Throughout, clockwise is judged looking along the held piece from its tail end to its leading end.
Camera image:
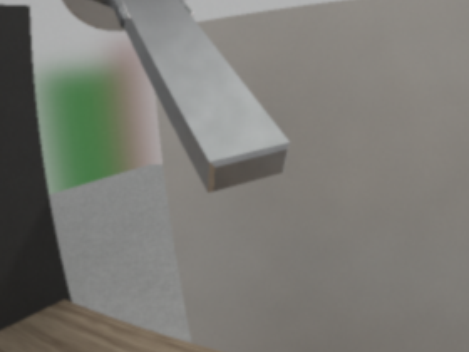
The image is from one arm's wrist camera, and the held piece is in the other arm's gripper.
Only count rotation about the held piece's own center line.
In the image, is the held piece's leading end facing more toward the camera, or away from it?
Toward
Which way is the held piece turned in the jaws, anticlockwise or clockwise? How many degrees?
Clockwise, 5.5 deg
